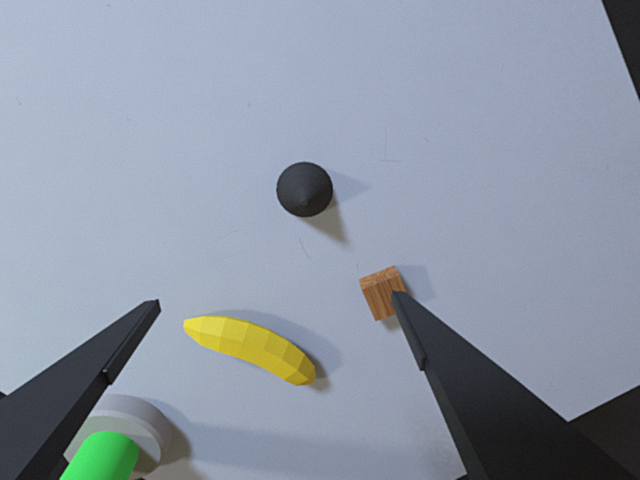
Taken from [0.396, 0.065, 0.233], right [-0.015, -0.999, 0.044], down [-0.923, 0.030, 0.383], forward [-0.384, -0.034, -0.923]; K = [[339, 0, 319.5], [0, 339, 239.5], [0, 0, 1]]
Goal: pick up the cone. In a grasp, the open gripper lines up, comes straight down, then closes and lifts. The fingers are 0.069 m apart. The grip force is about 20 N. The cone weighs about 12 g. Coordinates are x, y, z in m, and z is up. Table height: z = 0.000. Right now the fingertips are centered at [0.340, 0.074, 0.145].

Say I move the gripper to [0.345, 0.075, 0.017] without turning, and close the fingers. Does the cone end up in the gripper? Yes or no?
No

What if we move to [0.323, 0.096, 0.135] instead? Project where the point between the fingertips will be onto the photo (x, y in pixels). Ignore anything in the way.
[220, 329]

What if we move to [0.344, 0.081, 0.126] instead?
[261, 262]

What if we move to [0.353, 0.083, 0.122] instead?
[255, 231]

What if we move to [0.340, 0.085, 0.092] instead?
[262, 236]

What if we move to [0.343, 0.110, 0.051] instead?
[224, 203]

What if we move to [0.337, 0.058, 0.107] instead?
[325, 254]

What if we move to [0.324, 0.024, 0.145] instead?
[437, 336]

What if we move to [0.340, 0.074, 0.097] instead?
[285, 239]
